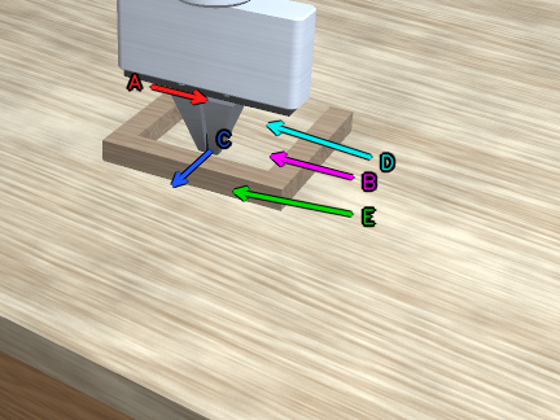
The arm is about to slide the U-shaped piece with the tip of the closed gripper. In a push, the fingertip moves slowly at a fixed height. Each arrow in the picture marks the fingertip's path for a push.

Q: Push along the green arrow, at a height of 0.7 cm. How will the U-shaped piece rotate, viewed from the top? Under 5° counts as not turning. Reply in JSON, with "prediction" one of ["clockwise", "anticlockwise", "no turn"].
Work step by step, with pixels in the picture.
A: The push goes from (350, 214) to (235, 191).
In the picture, it goes mostly left.
The center of mass is at (221, 144).
The push's line passes below the center of mass.
Pushing left, below the center of mass, turns it clockwise.
Answer: {"prediction": "clockwise"}
